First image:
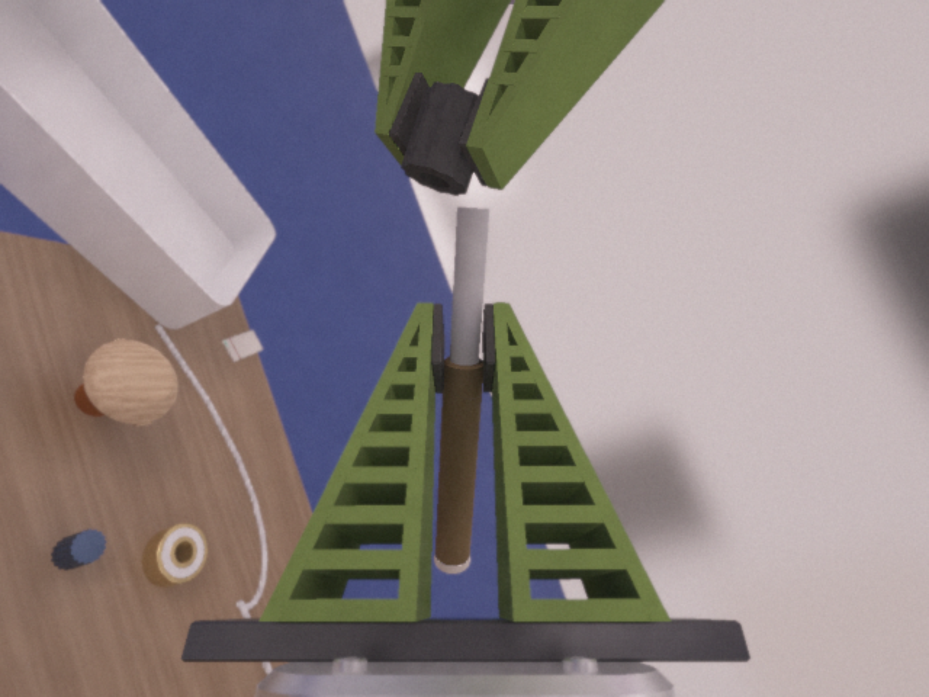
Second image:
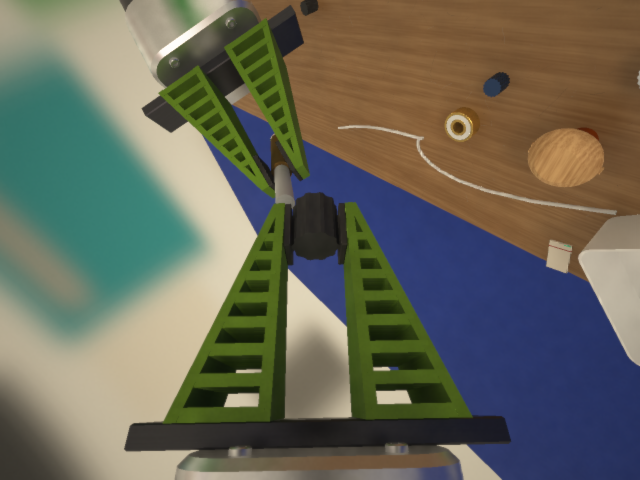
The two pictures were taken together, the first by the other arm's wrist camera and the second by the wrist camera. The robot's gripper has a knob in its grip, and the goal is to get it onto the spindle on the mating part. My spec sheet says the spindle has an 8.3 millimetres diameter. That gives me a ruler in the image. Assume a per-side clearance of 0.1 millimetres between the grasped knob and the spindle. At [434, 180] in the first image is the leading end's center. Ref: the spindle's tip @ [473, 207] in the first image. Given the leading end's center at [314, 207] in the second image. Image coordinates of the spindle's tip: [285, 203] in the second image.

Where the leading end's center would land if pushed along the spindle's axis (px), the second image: [313, 201]

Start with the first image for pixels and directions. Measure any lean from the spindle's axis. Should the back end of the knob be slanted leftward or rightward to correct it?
It should be slanted leftward.

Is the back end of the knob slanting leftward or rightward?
It slants rightward.
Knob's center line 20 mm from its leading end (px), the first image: [458, 106]
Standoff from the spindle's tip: 6.1 mm

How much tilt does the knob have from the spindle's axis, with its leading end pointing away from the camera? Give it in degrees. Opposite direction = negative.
-14.6
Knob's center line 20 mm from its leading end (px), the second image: [315, 246]
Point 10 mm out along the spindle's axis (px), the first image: [476, 164]
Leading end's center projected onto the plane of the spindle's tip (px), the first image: [433, 205]

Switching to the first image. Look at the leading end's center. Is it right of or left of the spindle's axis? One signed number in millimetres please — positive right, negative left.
-10.4
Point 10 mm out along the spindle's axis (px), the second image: [286, 213]

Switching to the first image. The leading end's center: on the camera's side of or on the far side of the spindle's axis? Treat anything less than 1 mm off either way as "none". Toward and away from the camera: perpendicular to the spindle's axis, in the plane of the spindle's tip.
Far side

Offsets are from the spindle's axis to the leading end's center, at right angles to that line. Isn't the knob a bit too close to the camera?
No

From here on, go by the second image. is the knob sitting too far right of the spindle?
yes

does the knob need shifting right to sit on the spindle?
no
